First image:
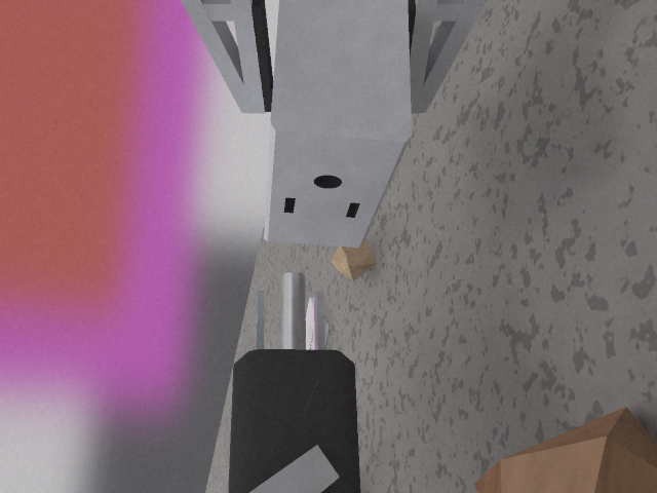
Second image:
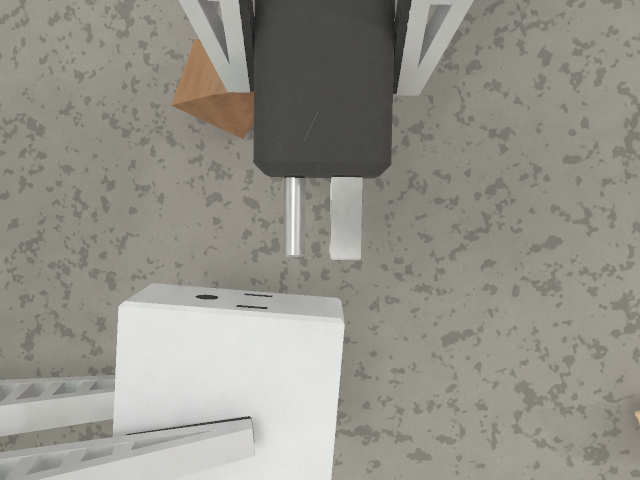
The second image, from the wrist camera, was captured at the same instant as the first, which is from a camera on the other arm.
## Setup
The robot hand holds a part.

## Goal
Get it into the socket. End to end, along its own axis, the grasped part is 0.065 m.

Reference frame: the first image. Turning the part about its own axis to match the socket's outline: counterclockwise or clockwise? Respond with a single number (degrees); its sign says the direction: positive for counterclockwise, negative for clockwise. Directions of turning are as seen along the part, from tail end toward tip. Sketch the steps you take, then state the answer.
Across its tip, its midline runs from (257, 284) to (324, 286)
Matched to the socket, that would run from (257, 284) to (324, 286)
So it's rolled about 0°
Answer: 0
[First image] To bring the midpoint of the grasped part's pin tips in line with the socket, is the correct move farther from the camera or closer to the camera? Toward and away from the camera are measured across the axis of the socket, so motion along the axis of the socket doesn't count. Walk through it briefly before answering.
The first image: tip at (291, 285), socket at (324, 196)
The second image: tip at (320, 256), socket at (232, 299)
Let g be the gap along the axis, d the offset away from the first image's camera, and s the offset to the right in the first image
s ≈ -5.8 mm
In the first image it looks 19.1 mm out along the axis: 0.89 g + 0.45 d + 0.01 s = 19.1
In the second image it looks 18.3 mm across the axis (right is positive): 1.0 d + 0.06 s = 18.3
Solving: g = 12.1 mm, d = 18.6 mm
Answer: closer
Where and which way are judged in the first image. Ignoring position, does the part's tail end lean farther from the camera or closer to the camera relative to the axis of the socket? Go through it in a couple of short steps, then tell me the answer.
If it were straight, the part would be seen about 71° from end-on
It's seen about 68° from end-on
Its tail end leans 71 - 68 = 3° closer to the camera, so its tip points farther from the camera
Answer: closer
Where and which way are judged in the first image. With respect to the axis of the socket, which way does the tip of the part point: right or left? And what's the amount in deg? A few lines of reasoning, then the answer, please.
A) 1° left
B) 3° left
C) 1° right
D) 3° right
Tip at (291, 285)
30 mm back along its center line: (291, 430)
If it were straight, that would be at (283, 432)
The difference has a component of 7.8 px right
At about 5.2 px/mm, that's 7.8 / 5.2 = 1.5 mm
Its tail end leans asin(1.5 / 30) = 3° that way, so its tip points left
Answer: B
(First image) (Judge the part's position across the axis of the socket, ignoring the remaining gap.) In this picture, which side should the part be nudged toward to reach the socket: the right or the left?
It should be nudged toward the right.
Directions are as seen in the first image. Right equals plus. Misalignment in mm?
-5.8 mm
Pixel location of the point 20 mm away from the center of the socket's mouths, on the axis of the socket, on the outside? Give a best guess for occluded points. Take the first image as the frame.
(321, 295)
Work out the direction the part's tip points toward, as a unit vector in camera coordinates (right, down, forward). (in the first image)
[-0.03, -0.90, 0.43]
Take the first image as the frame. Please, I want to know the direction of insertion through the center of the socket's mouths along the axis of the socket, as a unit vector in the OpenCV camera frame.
[0.02, -0.92, 0.38]
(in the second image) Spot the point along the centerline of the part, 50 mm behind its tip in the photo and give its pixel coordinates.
(324, 22)
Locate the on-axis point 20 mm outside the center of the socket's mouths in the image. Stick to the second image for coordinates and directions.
(238, 211)
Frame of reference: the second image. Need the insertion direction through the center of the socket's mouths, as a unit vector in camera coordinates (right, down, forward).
[-0.08, 0.99, 0.11]
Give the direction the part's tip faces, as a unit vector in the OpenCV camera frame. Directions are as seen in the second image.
[-0.02, 1.00, 0.07]
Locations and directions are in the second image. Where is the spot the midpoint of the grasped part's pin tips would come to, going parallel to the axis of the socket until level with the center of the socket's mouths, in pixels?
(316, 310)
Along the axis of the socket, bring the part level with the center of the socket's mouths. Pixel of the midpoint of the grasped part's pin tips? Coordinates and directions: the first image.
(294, 234)
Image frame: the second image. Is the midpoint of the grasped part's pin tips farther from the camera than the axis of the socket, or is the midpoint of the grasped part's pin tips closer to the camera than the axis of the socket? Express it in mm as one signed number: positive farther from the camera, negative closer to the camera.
-5.7
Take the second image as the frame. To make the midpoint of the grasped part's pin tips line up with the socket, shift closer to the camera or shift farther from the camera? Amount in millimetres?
farther, 5.7 mm
